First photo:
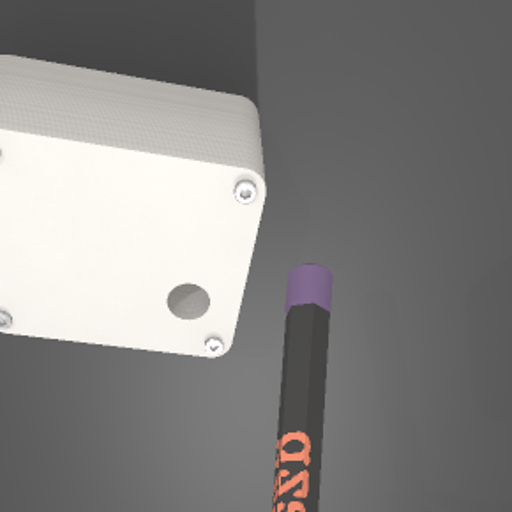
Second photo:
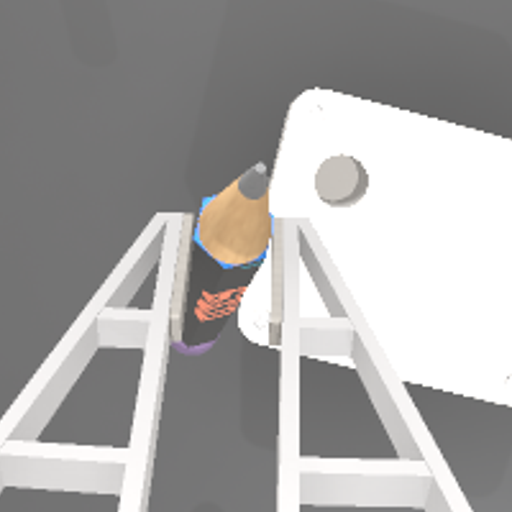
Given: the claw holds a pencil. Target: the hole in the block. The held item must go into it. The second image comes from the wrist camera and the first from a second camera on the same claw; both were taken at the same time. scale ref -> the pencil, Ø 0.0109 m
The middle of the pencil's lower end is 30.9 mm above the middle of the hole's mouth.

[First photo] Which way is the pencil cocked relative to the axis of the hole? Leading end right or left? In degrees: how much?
right, 7.7 degrees
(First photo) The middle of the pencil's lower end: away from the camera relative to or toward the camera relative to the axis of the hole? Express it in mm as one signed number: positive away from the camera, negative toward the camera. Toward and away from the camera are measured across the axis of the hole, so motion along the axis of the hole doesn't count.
-29
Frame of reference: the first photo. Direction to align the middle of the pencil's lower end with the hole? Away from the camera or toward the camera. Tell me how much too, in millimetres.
away, 29 mm
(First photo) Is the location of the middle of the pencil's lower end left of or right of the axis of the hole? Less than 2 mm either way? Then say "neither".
right
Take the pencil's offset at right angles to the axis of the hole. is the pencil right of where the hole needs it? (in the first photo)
yes
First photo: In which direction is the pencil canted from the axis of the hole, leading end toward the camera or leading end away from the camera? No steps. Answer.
toward
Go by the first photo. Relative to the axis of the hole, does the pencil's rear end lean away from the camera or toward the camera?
away
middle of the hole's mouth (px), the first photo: (188, 302)
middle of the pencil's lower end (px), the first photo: (310, 274)
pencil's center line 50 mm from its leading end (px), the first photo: (297, 471)
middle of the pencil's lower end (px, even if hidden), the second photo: (191, 329)
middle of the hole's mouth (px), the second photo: (341, 181)
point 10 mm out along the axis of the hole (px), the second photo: (344, 184)
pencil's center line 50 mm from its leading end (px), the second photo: (212, 280)
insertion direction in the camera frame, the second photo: [0.07, -0.10, 0.99]
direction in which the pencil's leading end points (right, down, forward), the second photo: [-0.06, 0.25, 0.97]
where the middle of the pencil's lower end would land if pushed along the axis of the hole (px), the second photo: (201, 303)
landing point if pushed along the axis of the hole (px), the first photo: (299, 200)
